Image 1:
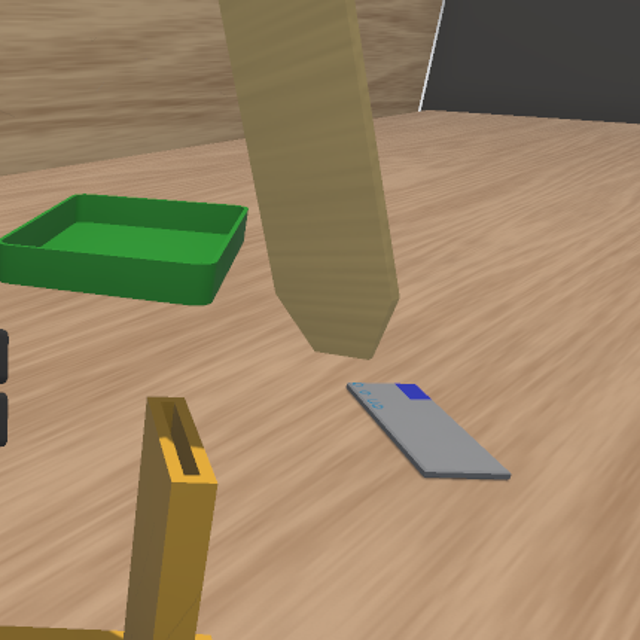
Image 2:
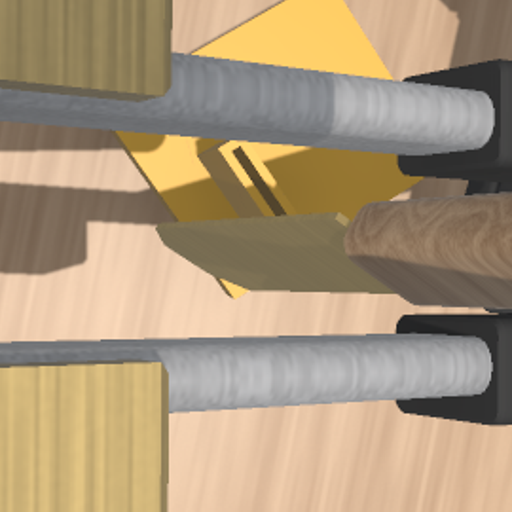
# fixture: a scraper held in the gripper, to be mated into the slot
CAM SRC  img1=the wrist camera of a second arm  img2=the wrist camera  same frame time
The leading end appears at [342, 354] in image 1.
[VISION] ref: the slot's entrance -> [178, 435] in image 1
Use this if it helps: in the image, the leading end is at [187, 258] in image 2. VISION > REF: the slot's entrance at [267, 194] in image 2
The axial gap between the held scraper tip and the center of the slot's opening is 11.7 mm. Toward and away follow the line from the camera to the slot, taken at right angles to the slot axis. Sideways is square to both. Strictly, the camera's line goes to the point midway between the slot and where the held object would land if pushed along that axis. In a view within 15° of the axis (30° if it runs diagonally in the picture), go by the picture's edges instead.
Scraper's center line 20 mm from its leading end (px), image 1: [315, 201]
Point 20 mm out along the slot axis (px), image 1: [195, 293]
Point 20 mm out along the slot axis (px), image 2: [281, 194]
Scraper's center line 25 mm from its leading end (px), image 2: [247, 257]
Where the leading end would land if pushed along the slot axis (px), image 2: [182, 255]
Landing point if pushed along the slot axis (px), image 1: [325, 435]
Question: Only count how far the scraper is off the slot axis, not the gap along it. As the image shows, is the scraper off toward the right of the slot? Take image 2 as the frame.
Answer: No
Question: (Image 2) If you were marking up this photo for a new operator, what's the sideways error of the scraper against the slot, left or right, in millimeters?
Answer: Left, 16.1 mm
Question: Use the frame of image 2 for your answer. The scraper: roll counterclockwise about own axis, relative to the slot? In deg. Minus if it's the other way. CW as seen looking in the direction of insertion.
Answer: +23
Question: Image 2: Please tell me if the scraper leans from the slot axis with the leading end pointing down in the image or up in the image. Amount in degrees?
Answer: 2 degrees down
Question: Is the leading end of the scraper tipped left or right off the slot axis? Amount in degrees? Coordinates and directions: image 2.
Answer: 19 degrees left
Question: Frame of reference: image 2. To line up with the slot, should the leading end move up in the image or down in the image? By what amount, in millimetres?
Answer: 11.7 mm up
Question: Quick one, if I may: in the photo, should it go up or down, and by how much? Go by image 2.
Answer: Up, 11.7 mm
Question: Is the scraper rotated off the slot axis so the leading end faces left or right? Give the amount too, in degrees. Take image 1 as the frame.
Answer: 19 degrees right
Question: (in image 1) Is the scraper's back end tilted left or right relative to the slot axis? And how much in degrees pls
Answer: 19 degrees left
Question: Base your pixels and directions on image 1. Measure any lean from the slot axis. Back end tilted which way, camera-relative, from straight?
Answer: Away from the camera.
